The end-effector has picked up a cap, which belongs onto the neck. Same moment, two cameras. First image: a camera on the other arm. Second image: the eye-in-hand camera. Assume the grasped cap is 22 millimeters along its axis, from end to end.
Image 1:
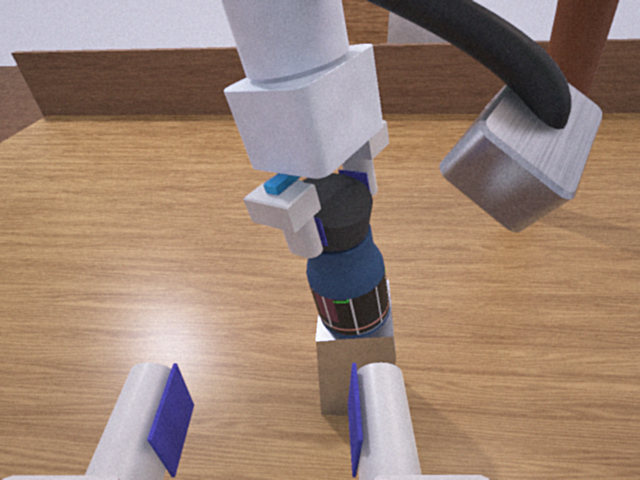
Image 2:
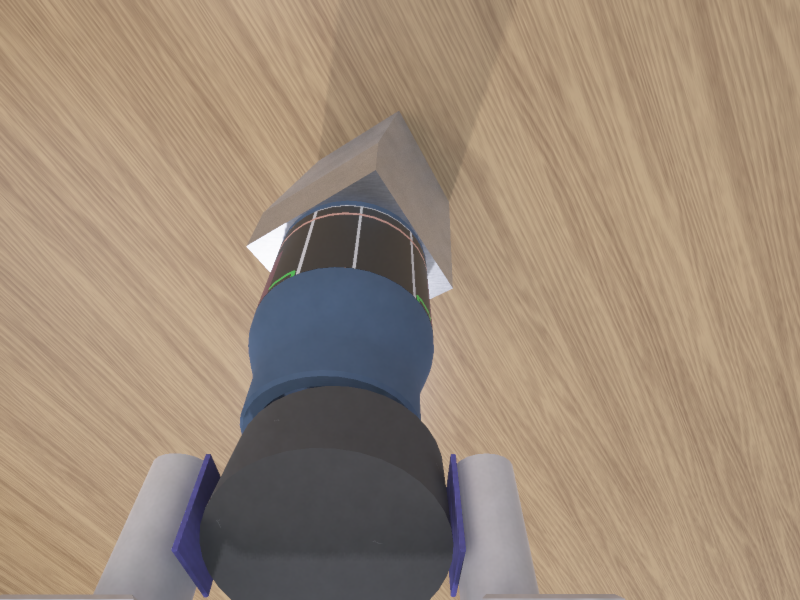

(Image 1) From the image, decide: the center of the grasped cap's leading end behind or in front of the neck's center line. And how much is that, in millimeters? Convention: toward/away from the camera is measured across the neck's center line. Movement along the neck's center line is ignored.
In front, 1.8 mm

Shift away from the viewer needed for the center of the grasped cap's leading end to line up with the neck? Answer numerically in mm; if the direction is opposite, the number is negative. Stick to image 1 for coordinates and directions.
1.8

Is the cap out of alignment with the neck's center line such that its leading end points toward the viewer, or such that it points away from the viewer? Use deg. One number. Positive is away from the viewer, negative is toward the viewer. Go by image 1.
11

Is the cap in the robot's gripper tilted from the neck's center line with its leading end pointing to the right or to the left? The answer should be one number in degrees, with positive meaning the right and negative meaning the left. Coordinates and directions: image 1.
-12

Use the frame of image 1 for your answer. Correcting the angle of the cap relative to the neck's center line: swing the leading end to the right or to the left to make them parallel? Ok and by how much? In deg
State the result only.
Right, 12°

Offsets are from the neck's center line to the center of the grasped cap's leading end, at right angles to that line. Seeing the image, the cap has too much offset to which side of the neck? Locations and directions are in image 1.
The left

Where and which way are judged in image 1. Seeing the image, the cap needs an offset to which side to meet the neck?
The right
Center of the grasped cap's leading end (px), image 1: (330, 222)
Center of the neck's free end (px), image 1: (336, 232)
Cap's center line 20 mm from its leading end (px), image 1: (331, 200)
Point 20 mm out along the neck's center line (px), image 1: (331, 209)
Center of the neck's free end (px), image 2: (331, 436)
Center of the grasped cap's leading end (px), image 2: (339, 475)
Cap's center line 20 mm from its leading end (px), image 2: (328, 542)
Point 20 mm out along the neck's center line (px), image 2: (322, 507)
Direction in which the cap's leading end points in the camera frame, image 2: [0.00, -0.36, 0.93]
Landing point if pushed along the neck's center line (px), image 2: (343, 438)
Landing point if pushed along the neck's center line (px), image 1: (333, 234)

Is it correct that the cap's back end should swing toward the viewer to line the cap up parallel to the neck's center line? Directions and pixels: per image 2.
No

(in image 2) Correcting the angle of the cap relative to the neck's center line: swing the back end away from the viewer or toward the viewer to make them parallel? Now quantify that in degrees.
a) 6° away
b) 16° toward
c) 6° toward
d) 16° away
d
